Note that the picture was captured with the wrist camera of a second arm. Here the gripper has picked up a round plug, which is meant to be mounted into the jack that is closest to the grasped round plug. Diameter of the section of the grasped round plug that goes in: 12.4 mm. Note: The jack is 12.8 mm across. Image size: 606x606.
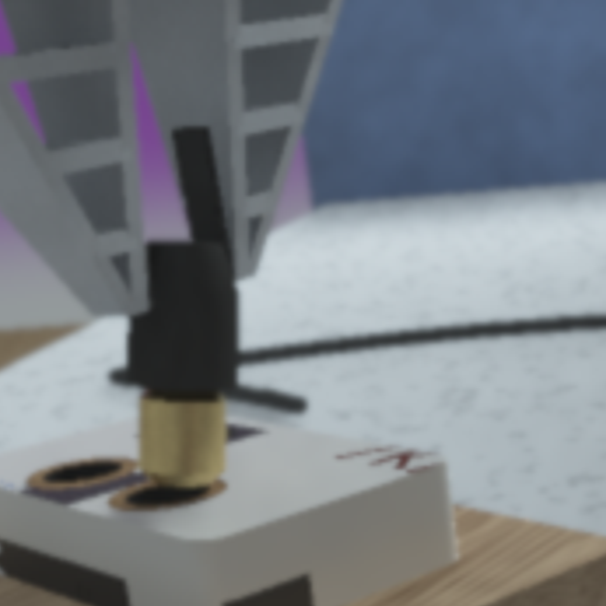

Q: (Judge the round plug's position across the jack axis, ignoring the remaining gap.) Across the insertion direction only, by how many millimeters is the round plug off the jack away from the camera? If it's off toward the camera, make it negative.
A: -5.2 mm
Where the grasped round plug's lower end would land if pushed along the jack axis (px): [185, 500]
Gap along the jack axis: 2.8 mm
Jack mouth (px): [167, 493]
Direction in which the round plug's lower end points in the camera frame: [-0.06, 0.97, 0.22]
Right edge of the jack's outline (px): [211, 486]

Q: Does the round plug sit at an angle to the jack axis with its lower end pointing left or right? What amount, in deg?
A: Left, 9.9°

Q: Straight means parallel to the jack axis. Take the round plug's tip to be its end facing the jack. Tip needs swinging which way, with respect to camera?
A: Away from the camera.
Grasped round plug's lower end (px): [182, 481]

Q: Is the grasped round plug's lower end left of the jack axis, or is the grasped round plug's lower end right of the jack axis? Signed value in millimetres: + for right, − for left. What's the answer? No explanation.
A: 2.3
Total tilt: 10.9°
